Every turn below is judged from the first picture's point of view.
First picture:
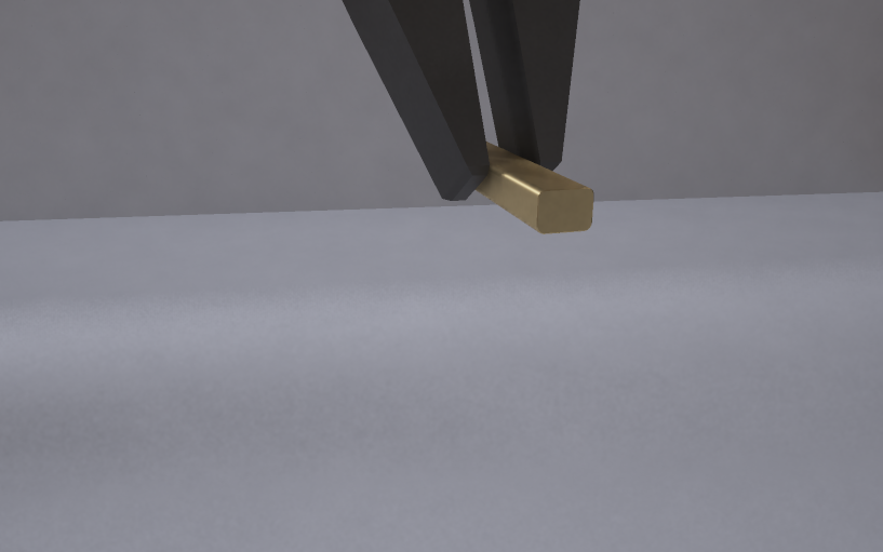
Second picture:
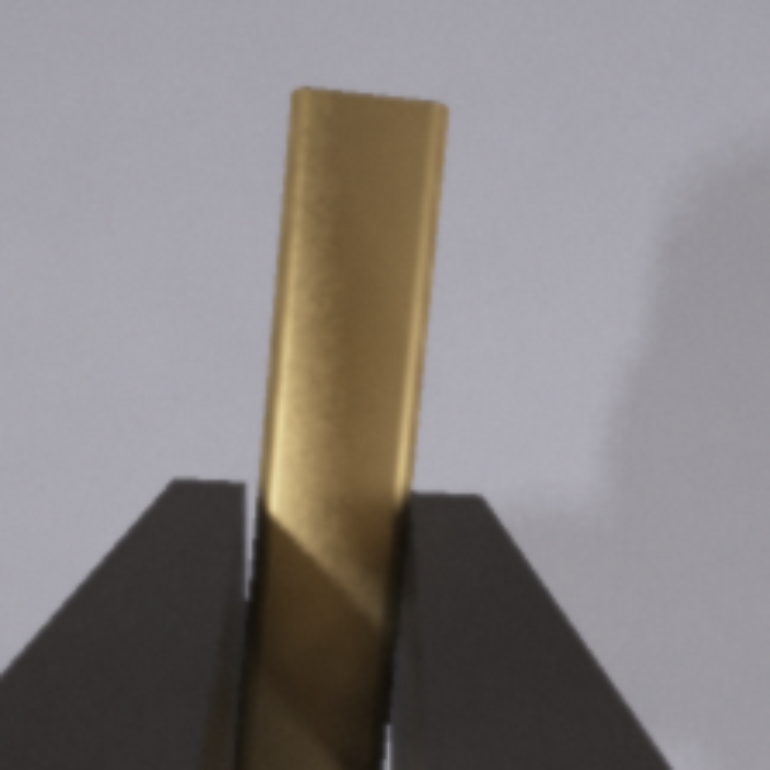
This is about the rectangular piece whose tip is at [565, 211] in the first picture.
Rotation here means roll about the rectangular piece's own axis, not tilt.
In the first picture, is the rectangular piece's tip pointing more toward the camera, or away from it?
toward
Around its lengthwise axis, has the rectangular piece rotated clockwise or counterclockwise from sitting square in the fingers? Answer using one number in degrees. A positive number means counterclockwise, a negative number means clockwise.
0
